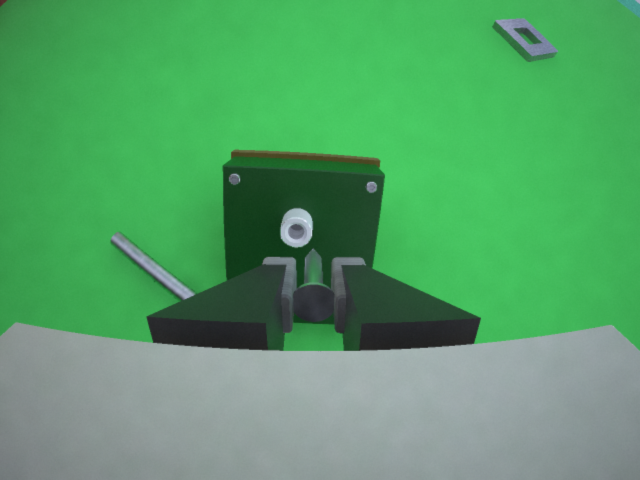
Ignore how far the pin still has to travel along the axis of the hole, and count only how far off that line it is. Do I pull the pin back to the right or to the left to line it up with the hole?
left
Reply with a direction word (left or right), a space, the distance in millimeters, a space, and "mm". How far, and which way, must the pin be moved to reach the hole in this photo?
left 6.7 mm
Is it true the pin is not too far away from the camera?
Yes
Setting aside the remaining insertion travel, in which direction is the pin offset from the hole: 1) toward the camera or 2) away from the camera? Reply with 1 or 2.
1
